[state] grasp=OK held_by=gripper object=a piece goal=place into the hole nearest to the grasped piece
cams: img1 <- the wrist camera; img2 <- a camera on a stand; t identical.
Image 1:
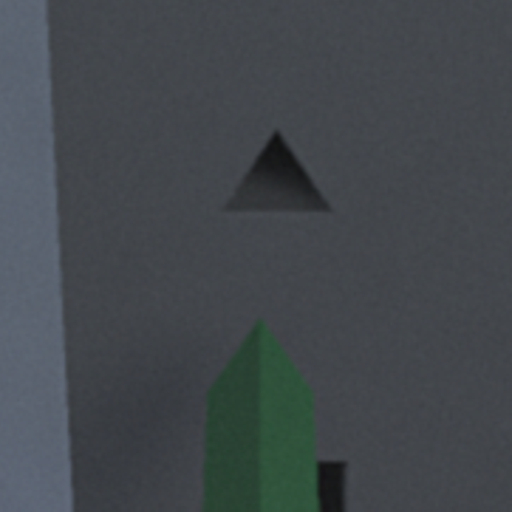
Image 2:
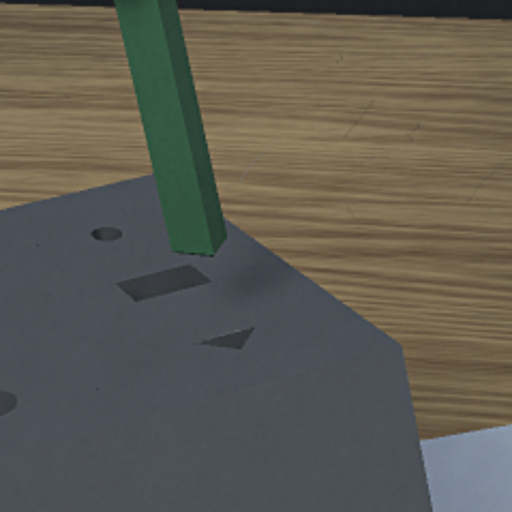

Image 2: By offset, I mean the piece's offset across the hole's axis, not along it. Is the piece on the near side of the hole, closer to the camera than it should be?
No
